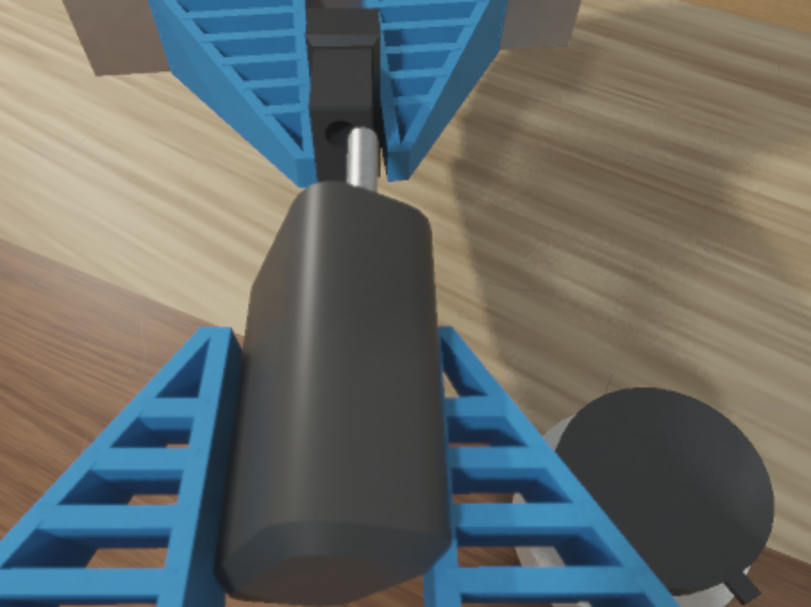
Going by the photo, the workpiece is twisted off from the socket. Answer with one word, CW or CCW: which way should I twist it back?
CCW
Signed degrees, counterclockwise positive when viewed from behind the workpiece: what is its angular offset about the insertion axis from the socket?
-26
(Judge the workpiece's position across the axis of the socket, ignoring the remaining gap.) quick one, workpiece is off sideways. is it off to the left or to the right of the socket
to the left
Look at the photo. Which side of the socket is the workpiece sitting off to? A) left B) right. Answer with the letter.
A
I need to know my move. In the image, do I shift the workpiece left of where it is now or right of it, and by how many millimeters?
Right of it, 1 mm
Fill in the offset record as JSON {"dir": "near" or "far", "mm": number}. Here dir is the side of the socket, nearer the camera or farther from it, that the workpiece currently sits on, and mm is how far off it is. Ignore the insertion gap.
{"dir": "near", "mm": 7}
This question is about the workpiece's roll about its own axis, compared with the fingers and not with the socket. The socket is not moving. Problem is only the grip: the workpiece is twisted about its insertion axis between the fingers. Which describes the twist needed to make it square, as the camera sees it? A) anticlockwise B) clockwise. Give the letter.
A
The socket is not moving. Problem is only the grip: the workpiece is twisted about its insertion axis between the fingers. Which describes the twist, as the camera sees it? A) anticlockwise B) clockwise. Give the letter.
B
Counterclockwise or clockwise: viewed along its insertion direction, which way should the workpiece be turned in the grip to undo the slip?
It should be turned counterclockwise in the grip.
